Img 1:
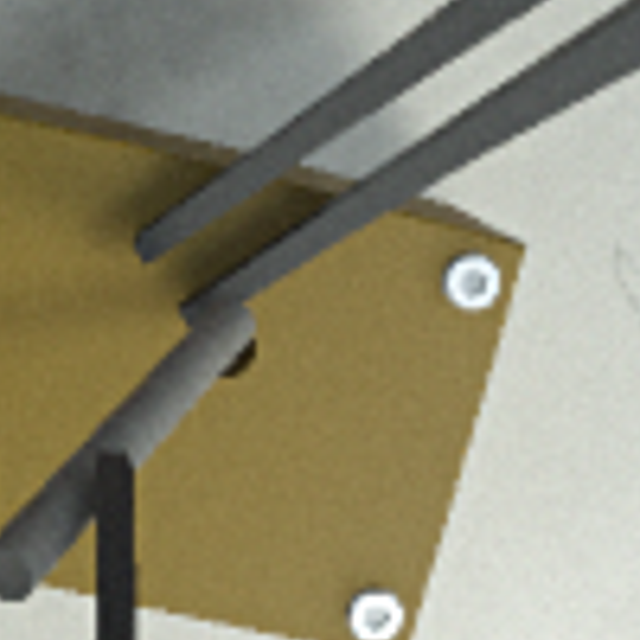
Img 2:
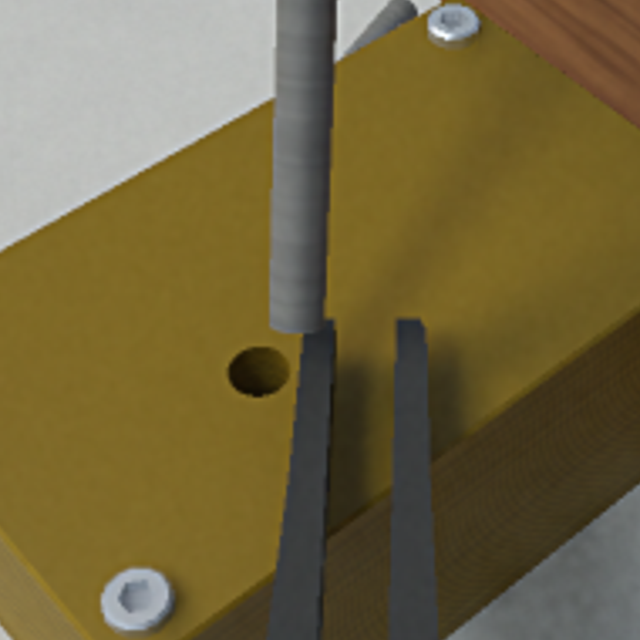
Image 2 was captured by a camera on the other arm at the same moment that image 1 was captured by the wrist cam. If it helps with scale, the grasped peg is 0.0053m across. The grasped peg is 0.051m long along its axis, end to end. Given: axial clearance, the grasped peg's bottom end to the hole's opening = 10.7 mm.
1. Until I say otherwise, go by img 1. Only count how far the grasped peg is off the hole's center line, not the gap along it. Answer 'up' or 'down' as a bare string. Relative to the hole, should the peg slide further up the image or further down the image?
down
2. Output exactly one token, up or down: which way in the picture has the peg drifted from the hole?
up
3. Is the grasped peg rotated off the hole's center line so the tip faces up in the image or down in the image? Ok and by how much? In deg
14.1° up
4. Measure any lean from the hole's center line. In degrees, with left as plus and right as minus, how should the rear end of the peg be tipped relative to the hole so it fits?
-25.9°
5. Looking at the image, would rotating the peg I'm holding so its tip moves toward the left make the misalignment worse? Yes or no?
No
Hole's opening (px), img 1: (227, 349)
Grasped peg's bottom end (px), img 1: (231, 321)
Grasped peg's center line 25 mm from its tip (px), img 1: (135, 428)
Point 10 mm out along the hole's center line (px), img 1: (236, 367)
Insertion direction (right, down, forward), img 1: [-0.04, -0.28, 0.96]
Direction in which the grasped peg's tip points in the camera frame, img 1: [0.40, -0.48, 0.78]
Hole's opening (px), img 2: (259, 371)
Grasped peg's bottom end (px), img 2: (296, 323)
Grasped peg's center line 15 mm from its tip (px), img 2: (301, 170)
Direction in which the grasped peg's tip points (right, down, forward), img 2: [-0.07, 0.92, 0.39]
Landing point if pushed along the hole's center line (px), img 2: (302, 390)
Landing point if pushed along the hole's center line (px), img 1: (222, 304)
